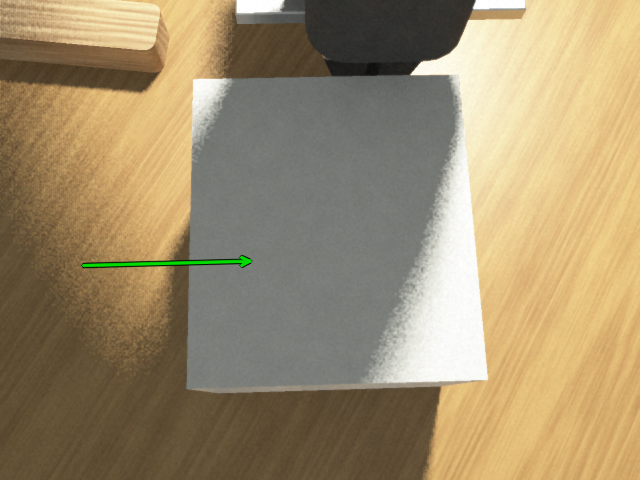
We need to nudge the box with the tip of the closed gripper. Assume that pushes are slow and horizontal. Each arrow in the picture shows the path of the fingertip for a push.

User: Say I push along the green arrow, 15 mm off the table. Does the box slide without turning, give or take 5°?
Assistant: Yes
